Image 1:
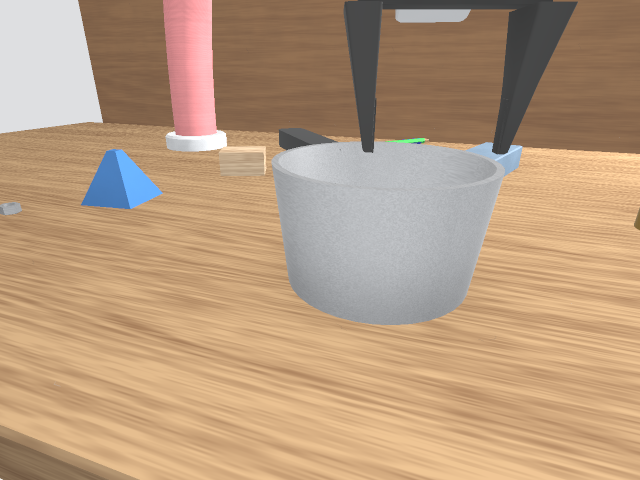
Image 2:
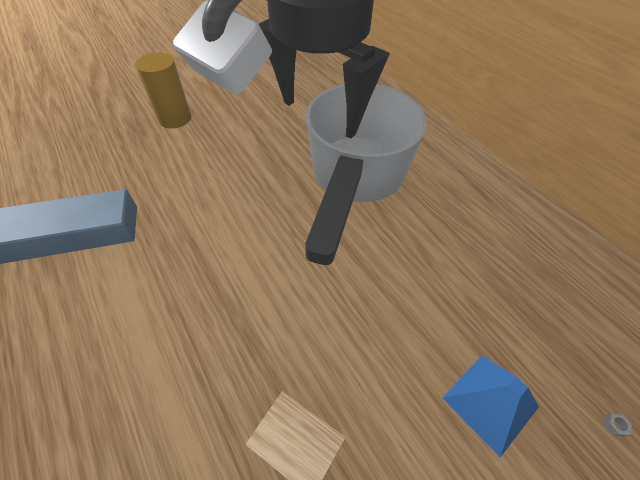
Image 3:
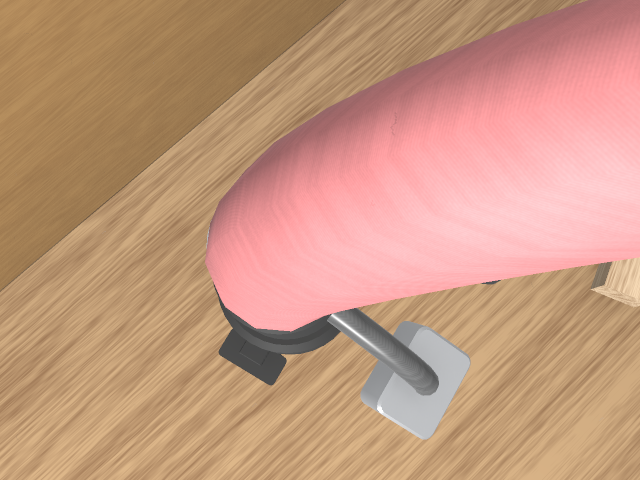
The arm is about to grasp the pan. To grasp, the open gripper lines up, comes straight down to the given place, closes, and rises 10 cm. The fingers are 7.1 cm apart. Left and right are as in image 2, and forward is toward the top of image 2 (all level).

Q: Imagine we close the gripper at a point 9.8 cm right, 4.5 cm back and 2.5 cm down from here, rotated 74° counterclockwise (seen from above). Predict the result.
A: The fingers miss it, and close on air.
